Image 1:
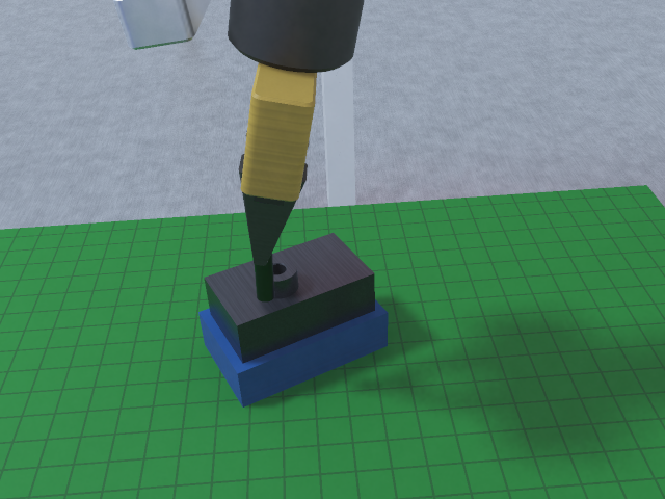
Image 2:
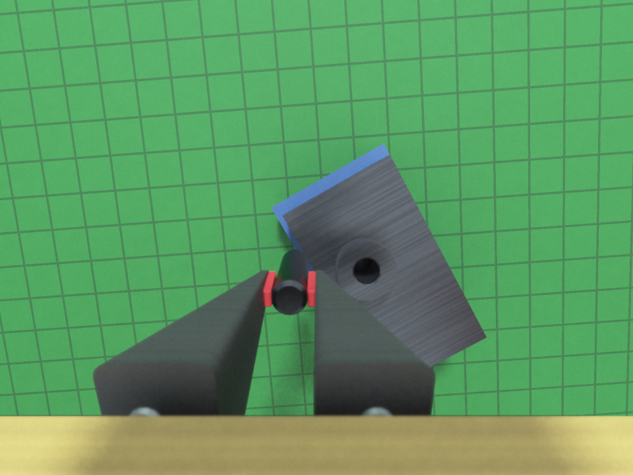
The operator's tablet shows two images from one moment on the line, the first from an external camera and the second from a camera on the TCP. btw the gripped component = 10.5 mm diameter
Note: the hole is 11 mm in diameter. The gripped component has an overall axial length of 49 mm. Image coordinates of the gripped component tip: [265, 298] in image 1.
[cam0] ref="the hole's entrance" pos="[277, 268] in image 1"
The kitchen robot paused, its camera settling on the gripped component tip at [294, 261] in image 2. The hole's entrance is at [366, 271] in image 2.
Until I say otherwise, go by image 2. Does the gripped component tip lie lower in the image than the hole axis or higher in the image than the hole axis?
higher
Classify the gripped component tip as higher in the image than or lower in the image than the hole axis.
higher
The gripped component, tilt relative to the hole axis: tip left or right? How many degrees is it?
1.5 degrees left
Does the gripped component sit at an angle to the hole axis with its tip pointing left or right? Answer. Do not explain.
left
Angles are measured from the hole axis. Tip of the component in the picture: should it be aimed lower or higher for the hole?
lower
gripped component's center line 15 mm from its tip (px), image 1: [264, 277]
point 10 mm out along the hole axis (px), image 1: [275, 255]
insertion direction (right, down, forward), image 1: [0.04, 0.80, 0.60]
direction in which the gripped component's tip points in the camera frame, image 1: [0.00, 0.82, 0.58]
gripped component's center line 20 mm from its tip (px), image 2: [293, 273]
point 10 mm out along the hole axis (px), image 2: [370, 276]
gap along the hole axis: 1 mm
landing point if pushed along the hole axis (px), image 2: [295, 261]
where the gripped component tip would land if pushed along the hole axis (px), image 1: [266, 300]
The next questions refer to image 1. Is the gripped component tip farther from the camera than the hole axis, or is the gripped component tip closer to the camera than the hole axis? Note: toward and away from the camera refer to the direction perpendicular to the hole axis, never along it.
closer
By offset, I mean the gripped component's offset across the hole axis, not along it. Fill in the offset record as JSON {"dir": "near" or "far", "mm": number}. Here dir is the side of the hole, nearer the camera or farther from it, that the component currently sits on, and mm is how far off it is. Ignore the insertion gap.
{"dir": "near", "mm": 29}
